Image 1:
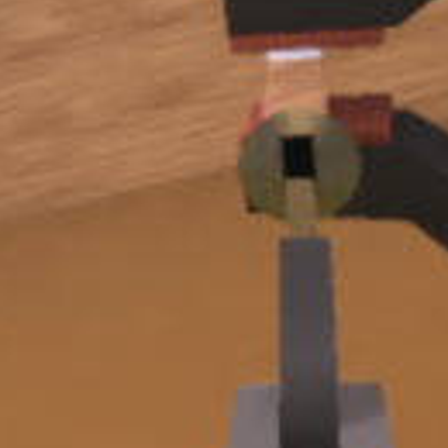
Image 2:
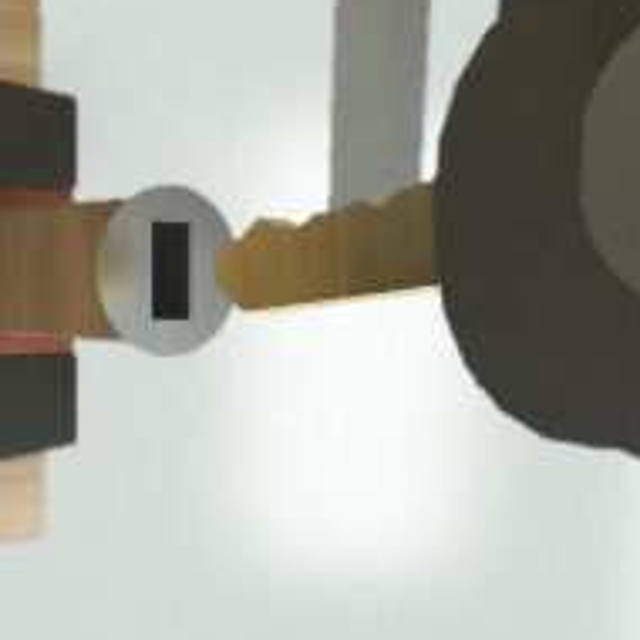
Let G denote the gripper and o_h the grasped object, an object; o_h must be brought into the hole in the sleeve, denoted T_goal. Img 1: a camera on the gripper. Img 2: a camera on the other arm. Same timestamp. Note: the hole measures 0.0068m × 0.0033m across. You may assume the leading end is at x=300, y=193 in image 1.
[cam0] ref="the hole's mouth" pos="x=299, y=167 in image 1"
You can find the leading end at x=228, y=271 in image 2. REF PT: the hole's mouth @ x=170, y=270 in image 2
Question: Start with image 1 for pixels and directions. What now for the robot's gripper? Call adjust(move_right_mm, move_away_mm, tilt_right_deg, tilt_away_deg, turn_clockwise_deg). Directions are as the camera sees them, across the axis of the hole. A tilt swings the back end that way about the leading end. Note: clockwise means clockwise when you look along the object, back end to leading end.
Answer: adjust(-0.1, 0.1, -1, -6, -4)
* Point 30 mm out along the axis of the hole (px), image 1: x=300, y=308
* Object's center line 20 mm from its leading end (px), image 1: x=304, y=312
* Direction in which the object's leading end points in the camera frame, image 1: [-0.01, -0.48, 0.88]
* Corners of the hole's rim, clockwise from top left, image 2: x=151, y=221, x=189, y=222, x=189, y=319, x=151, y=320
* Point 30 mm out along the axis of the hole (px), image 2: x=493, y=270
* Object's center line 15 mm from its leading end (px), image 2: x=384, y=243
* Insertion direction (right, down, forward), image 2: [-0.62, 0.00, 0.79]
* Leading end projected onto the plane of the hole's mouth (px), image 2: x=169, y=271
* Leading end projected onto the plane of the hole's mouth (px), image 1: x=300, y=166
